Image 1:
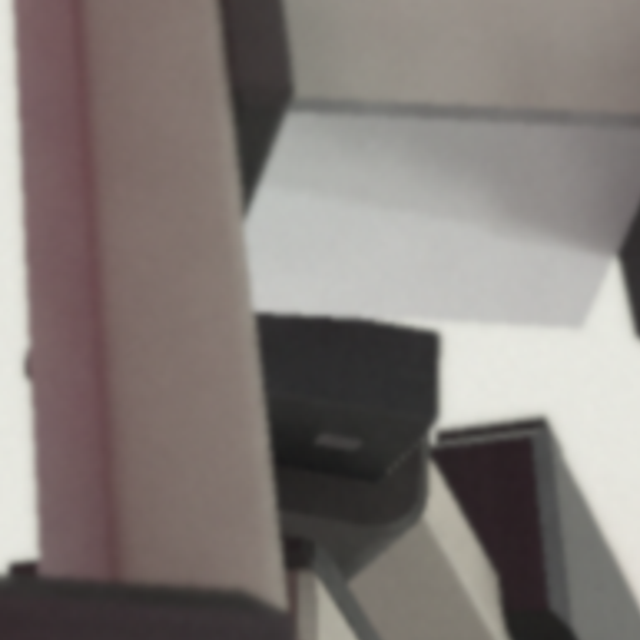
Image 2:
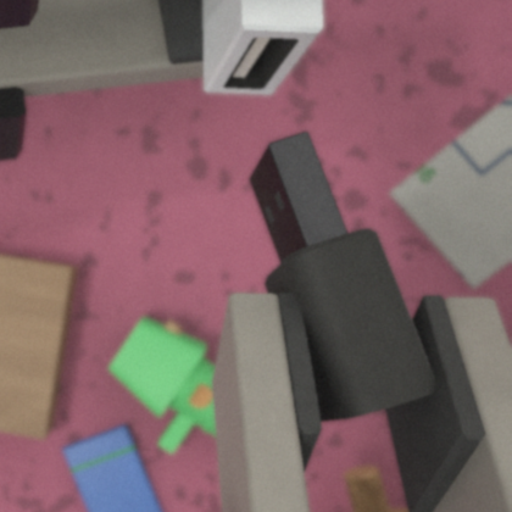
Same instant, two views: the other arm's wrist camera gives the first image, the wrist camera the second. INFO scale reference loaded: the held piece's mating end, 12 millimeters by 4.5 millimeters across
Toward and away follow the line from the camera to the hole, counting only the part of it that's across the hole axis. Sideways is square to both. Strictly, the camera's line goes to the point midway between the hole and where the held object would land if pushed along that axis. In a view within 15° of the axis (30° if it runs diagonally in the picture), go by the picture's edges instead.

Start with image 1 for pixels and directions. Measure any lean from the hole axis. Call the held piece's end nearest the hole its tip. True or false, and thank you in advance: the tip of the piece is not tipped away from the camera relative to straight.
True

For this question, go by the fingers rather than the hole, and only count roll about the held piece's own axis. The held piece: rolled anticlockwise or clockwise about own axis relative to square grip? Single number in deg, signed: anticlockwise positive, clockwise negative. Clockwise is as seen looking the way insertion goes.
-0.2

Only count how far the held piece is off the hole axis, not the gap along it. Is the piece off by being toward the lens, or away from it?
Away from the lens, 1.6 mm.

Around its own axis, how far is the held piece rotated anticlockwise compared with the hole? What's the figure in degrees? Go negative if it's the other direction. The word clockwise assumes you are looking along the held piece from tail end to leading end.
7.3

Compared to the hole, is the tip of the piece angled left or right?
Right.

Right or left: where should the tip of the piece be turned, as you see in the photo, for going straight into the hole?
left
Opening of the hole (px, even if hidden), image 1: (362, 241)
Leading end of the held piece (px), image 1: (308, 352)
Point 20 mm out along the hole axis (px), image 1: (279, 496)
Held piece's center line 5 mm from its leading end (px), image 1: (287, 382)
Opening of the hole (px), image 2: (258, 64)
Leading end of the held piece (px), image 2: (276, 155)
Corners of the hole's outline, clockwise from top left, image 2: (253, 36), (300, 38), (263, 89), (222, 88)
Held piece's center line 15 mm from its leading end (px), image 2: (324, 280)
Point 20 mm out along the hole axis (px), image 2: (262, 235)
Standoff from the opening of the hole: 10.6 mm
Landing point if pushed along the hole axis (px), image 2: (273, 66)
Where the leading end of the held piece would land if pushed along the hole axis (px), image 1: (354, 209)

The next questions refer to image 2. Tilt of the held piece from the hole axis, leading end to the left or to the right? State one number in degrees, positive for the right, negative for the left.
-18.3

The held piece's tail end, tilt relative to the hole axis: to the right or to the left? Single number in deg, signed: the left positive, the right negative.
-18.3
